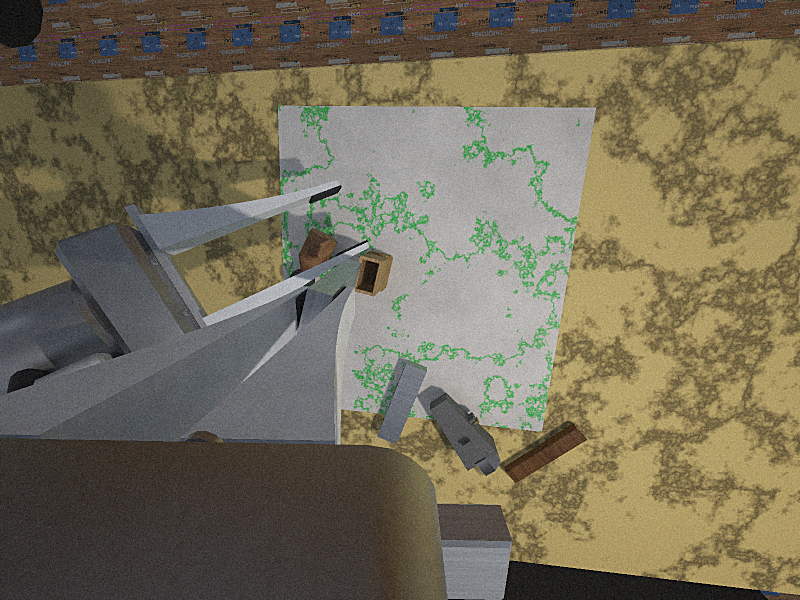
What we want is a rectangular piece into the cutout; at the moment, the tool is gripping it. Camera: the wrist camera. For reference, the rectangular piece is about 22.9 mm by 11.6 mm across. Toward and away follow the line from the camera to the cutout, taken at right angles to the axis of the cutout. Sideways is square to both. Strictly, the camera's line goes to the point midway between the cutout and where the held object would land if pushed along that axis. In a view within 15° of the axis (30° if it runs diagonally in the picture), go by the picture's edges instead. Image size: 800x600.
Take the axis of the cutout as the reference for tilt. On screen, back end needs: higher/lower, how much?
Higher, 6°
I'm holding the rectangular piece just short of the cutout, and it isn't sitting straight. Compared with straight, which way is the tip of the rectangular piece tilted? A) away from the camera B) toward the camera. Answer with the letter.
A
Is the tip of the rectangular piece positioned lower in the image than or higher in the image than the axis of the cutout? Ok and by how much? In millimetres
7.0 mm higher
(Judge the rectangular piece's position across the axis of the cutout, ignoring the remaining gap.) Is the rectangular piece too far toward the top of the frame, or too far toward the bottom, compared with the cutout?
Too far toward the top
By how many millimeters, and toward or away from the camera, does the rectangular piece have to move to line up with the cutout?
3.0 mm toward the camera.
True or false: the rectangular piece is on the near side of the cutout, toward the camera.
False
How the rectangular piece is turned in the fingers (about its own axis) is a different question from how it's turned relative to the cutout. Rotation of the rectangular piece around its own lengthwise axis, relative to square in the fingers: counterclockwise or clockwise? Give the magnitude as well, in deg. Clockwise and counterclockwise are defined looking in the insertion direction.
17° clockwise
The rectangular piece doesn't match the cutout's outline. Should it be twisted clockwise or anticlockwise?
anticlockwise
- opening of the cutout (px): (367, 276)
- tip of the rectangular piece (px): (350, 275)
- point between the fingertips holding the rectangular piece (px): (329, 299)
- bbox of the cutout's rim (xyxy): [355, 259, 378, 292]
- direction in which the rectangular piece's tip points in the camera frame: [0.01, -0.28, 0.96]
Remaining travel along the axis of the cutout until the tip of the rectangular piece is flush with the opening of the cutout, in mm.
Unclear from nearly end-on: about 12 to 39 mm. A side view would settle it.
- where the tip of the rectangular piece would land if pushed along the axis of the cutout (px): (360, 270)
